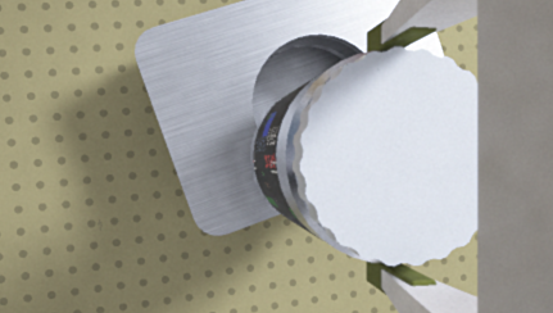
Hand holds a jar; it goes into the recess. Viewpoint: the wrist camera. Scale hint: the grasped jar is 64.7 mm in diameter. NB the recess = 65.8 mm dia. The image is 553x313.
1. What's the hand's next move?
Shift the jar 2.0 mm to the right and 25.5 mm toward the top of the picture. Then push it straight in.
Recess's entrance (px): [321, 103]
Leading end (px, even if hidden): [318, 156]
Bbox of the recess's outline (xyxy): [252, 34, 386, 171]
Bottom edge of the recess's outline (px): [321, 171]
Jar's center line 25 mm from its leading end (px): [330, 156]
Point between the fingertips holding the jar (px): [376, 156]
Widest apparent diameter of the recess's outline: 138 px
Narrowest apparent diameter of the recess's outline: 133 px
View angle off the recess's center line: 13°
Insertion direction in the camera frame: [-0.21, 0.00, 0.98]
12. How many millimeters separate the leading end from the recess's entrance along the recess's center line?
Hard to tell from nearly end-on: probably 0 to 8 mm. A side view would settle it.
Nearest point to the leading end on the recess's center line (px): [322, 102]
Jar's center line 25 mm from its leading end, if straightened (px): [330, 156]
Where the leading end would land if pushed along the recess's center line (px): [317, 156]
